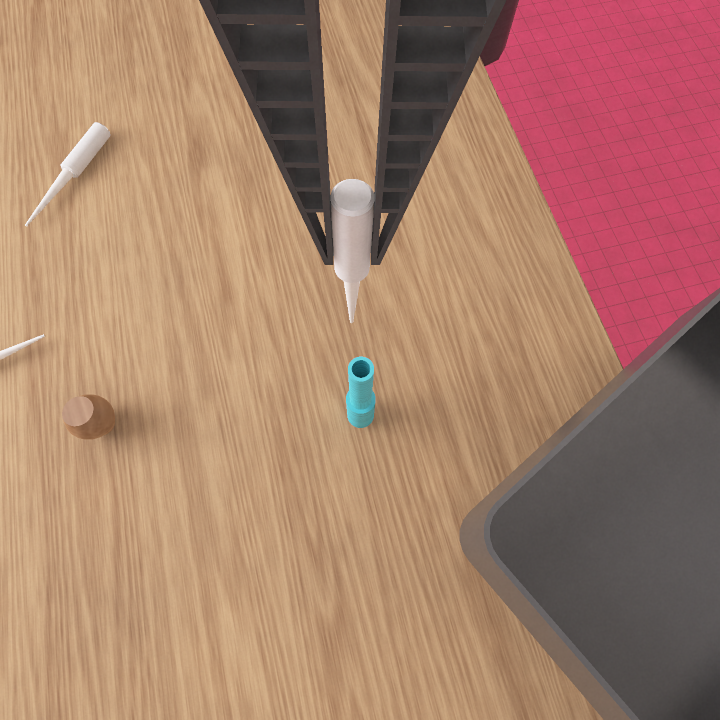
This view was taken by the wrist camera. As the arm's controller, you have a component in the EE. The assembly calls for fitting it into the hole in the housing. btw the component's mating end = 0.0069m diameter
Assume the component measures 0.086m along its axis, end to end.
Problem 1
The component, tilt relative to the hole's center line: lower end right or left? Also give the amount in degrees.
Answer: Left, 1°
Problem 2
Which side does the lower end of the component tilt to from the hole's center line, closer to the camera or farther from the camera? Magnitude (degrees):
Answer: Farther, 1°
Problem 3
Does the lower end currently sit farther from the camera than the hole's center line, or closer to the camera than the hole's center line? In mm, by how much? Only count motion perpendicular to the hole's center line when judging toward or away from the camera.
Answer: Farther, 19.0 mm
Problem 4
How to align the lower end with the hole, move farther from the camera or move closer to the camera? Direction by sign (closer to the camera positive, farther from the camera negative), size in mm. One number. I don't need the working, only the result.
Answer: 19.0
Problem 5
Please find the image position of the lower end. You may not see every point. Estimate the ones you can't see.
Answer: (351,321)
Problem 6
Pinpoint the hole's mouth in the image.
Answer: (361,368)
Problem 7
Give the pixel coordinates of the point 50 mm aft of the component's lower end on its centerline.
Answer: (352,262)
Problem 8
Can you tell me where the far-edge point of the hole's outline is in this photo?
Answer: (360,360)
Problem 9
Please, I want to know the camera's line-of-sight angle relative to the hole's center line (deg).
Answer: 19°
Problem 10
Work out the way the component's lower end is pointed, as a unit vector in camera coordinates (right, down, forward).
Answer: [-0.02, 0.32, 0.95]
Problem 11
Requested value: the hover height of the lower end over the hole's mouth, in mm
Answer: 6.3 mm
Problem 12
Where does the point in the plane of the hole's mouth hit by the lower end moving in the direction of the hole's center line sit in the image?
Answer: (351,327)
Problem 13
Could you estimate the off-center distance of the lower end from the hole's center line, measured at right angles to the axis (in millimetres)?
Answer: 19.4 mm
